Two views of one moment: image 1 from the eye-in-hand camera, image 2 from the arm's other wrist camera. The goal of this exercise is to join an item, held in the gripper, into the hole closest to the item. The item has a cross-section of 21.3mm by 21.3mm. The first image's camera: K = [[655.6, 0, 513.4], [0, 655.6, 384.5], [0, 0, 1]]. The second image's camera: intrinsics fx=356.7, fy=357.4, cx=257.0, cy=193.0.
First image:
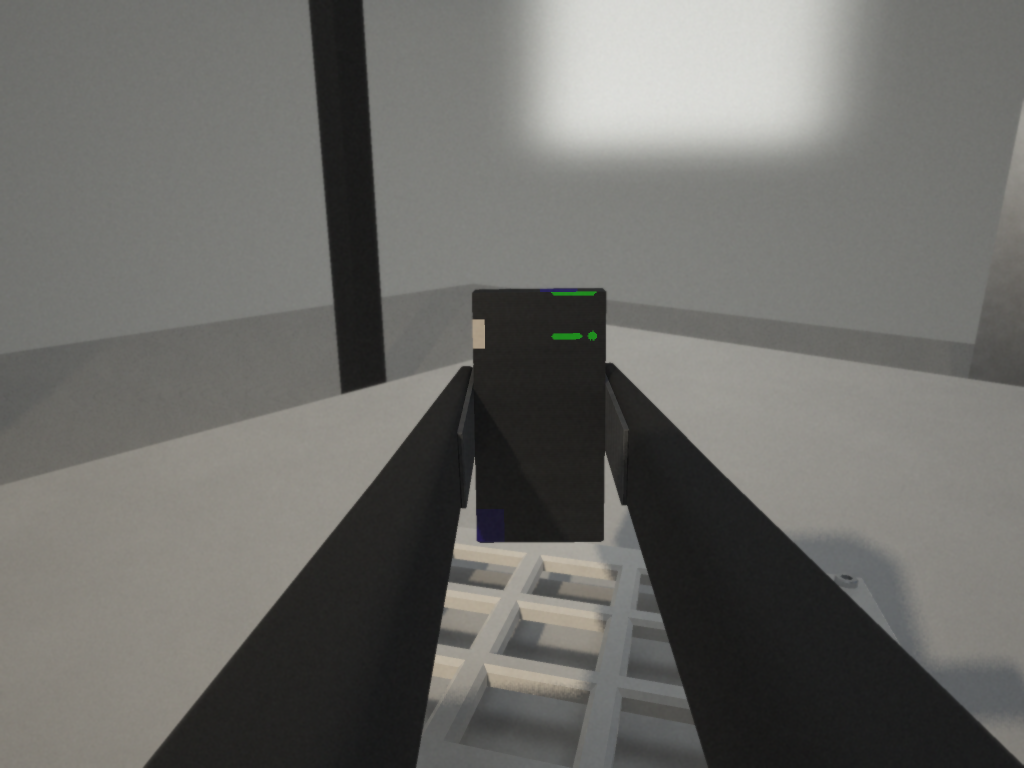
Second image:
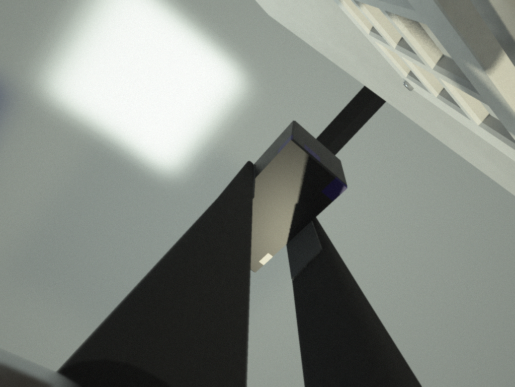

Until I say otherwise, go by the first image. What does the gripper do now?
Tilt the item's back end 2° right, pivoting on its tip. Turn it 14° clockwise, as seen from its back end. Move the item 1.3 mm left. Then push it straight in.
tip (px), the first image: (538, 521)
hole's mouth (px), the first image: (525, 710)
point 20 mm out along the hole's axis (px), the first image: (528, 615)
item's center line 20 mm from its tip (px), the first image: (537, 414)
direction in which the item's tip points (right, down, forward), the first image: [0.01, 0.99, 0.15]
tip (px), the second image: (319, 150)
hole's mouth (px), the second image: (429, 50)
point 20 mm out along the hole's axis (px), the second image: (370, 107)
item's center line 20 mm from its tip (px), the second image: (276, 194)
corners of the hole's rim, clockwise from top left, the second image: (388, 14), (426, 27), (475, 91), (432, 67)
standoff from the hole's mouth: 38.9 mm
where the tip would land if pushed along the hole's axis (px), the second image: (427, 47)
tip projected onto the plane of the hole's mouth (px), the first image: (532, 711)

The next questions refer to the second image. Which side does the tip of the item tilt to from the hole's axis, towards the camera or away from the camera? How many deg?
2° towards
